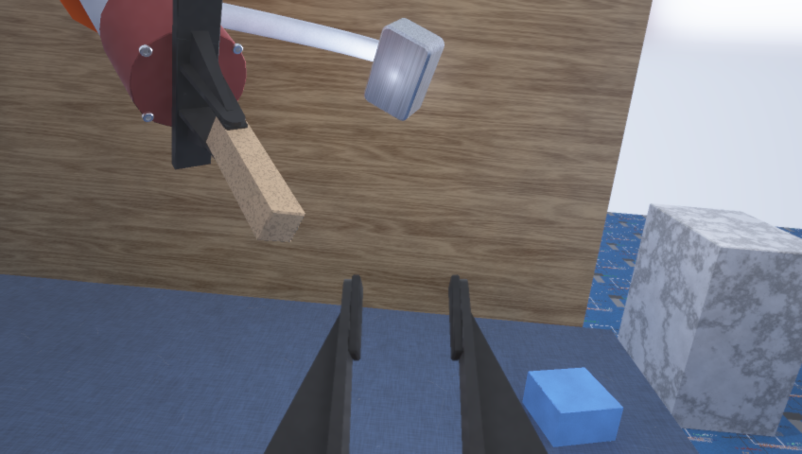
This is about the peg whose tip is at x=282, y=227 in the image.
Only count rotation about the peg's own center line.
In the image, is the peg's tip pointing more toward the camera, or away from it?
toward
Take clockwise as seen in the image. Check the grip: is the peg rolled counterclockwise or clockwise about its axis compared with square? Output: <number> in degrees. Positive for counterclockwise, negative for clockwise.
-17
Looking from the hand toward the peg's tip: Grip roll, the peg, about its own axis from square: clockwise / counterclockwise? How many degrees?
counterclockwise, 17 degrees
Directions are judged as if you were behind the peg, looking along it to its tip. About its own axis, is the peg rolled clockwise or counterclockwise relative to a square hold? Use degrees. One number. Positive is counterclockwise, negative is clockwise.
+17
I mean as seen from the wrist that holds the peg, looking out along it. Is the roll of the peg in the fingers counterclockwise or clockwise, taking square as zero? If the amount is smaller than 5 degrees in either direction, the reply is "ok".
counterclockwise
